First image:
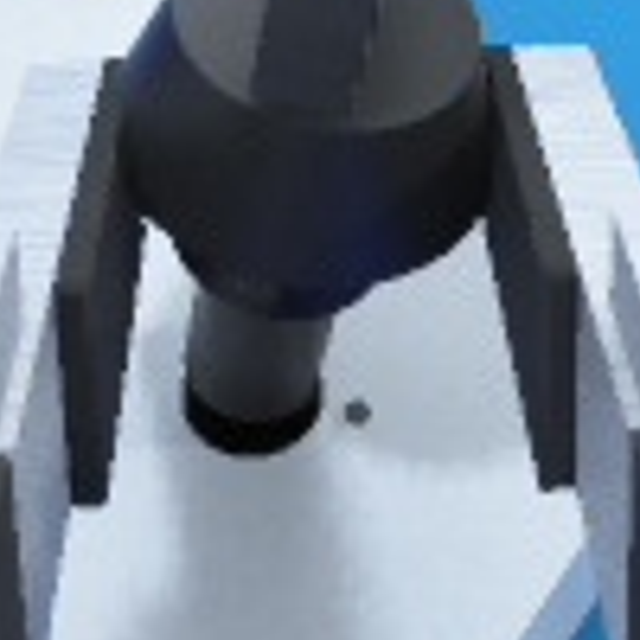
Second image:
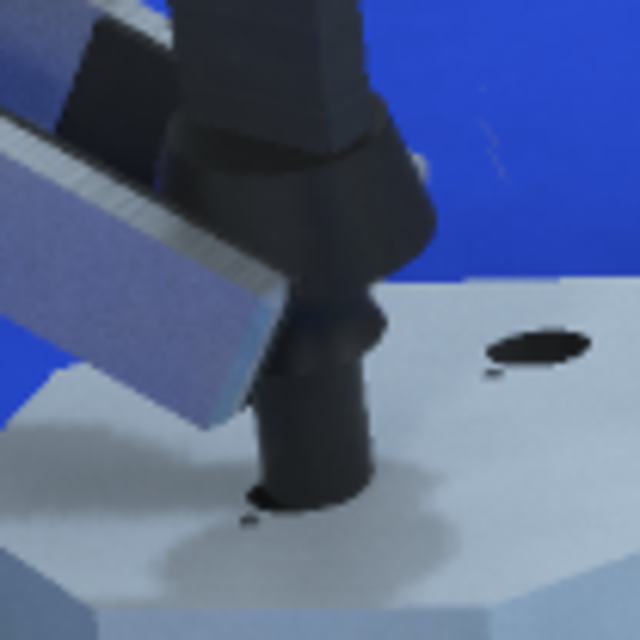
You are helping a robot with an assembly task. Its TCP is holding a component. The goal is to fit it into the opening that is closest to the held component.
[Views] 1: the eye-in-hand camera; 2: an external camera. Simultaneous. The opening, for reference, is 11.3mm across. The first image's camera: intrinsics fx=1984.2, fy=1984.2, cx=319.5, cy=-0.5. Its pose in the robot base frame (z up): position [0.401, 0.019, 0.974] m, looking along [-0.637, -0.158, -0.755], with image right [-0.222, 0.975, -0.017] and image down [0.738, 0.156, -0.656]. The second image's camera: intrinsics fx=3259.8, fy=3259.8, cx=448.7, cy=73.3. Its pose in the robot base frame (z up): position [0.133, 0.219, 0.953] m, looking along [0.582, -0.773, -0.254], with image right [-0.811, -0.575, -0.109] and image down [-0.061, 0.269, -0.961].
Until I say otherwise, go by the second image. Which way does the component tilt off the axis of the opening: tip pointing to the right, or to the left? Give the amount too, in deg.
1° left
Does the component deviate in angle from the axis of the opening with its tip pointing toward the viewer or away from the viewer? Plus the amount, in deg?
11° away
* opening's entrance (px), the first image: (252, 393)
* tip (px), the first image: (251, 367)
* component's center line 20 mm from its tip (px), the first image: (287, 202)
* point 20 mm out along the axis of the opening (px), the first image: (240, 251)
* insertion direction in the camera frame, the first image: [0.02, 0.66, 0.75]
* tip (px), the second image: (318, 479)
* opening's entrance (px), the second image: (303, 490)
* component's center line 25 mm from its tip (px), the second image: (292, 254)
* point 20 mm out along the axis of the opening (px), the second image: (278, 295)
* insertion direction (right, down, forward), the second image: [0.11, 0.96, 0.25]
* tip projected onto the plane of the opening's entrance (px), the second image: (320, 490)
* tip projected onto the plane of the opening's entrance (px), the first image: (251, 374)
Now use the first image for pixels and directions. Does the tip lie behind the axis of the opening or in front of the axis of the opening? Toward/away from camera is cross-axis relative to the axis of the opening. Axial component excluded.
behind
